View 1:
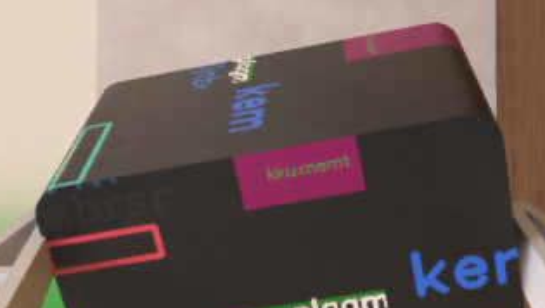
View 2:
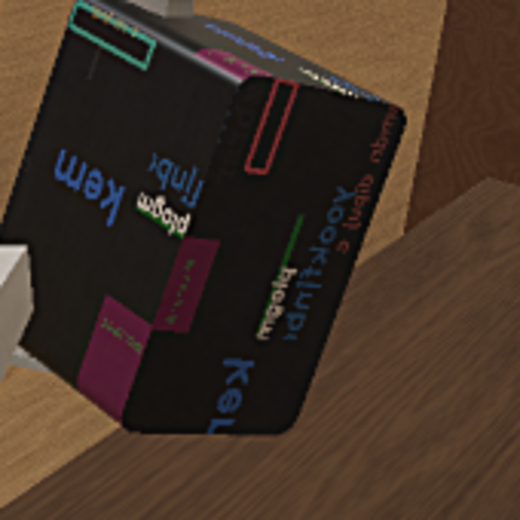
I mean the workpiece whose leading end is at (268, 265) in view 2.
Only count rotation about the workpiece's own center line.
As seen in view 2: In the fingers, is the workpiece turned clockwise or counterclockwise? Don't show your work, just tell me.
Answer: clockwise
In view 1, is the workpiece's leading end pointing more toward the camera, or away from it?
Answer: away
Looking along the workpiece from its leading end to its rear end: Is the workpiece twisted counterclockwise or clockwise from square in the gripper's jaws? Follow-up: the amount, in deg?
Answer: 12° clockwise
